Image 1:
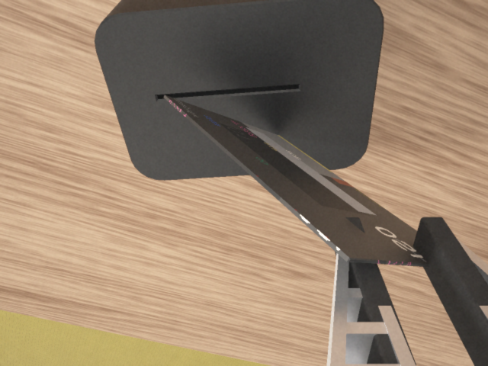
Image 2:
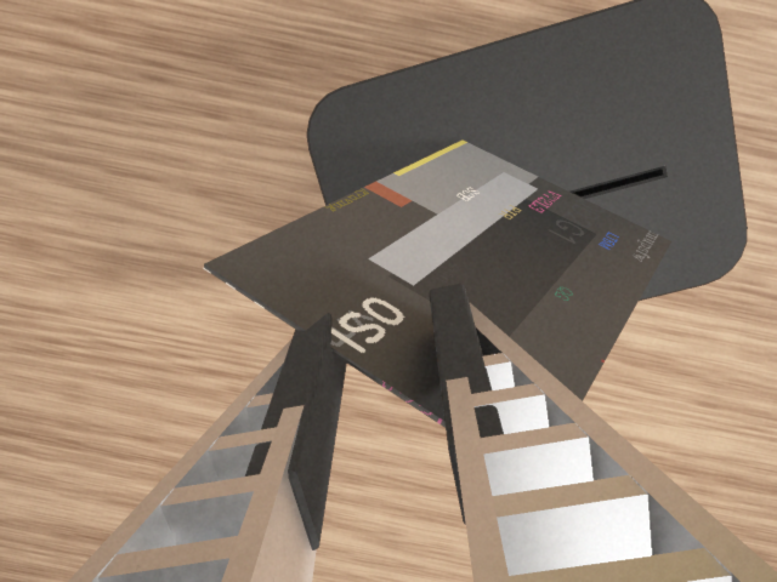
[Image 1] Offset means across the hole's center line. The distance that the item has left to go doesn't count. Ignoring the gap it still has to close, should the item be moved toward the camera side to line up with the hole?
Yes

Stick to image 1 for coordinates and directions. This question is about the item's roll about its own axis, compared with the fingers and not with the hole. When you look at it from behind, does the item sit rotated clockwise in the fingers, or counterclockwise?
clockwise

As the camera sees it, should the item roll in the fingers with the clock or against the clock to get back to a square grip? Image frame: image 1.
against the clock

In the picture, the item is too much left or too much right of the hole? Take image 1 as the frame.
Too much right

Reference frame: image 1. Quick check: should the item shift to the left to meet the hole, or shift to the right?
It should shift to the left.

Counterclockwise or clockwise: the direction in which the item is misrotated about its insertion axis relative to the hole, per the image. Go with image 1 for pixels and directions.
clockwise

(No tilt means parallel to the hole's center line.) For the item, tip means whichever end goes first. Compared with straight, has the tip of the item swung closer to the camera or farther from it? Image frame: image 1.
farther

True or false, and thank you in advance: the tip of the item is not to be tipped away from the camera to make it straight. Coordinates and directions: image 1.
True

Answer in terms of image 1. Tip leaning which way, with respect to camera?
Away from the camera.

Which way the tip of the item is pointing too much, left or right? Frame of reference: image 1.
It points too much to the left.
